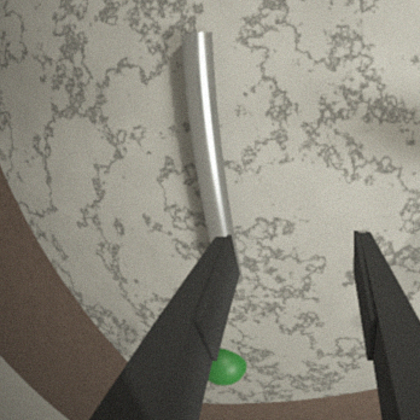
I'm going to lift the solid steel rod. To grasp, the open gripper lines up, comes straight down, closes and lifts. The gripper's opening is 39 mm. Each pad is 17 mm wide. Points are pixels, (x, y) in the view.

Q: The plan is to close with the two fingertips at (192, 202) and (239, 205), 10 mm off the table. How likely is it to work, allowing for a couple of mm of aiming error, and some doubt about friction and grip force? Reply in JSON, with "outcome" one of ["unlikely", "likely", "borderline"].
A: {"outcome": "borderline"}
